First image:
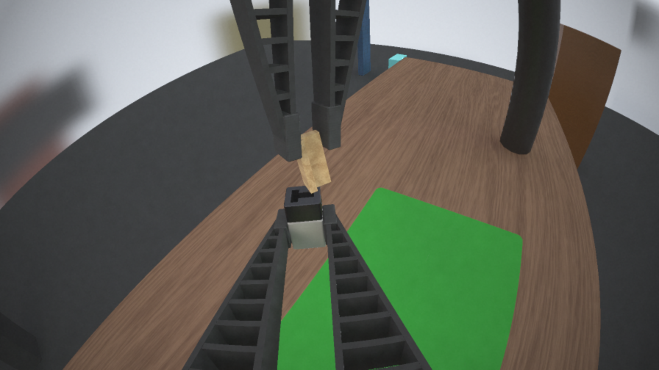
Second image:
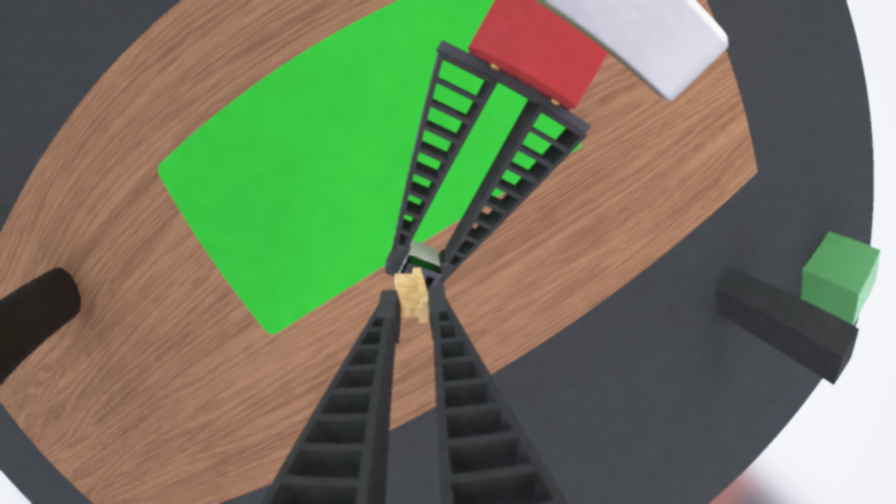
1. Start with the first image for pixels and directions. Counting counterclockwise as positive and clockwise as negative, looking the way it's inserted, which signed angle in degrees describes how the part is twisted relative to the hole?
19°

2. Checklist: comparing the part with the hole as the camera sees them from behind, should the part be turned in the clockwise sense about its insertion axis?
Yes

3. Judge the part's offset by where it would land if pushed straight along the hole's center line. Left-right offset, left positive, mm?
-9.4 mm

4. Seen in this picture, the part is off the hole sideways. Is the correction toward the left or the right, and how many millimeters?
Toward the left, 9.4 mm

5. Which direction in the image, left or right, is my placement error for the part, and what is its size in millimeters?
Right, 9.4 mm

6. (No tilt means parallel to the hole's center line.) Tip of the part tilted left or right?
Right

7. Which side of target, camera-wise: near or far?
Near.

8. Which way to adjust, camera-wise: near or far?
Far.
